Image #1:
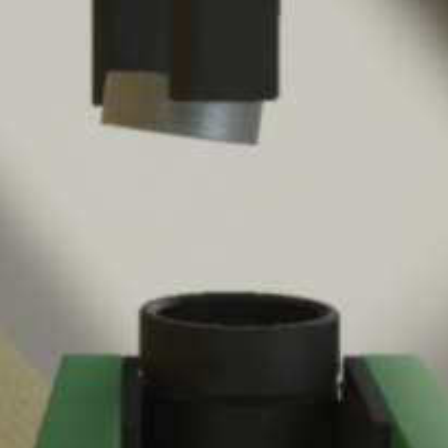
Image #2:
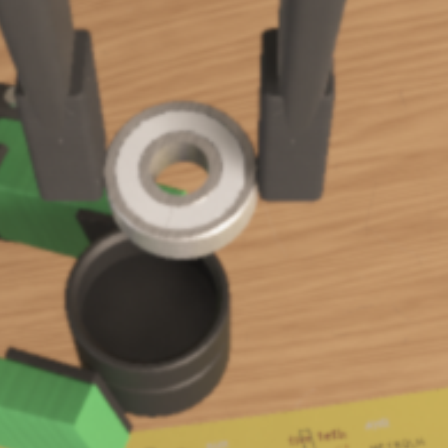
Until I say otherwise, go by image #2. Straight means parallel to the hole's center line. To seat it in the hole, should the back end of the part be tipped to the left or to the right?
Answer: right
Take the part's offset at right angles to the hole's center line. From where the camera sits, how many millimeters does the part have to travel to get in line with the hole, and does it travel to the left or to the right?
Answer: 8 mm, to the left
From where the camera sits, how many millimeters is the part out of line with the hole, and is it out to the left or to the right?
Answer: 8 mm, to the right
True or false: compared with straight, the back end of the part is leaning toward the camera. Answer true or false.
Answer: true
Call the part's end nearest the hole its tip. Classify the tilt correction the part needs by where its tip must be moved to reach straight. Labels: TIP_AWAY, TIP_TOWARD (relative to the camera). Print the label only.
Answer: TIP_TOWARD
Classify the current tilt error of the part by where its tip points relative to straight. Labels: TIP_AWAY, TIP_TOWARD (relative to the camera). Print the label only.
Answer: TIP_AWAY
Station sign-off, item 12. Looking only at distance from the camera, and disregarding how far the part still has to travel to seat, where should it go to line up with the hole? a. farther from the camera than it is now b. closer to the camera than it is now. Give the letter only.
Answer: b
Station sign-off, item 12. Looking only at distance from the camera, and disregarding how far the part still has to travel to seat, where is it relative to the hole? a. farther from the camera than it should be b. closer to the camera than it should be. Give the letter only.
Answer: a
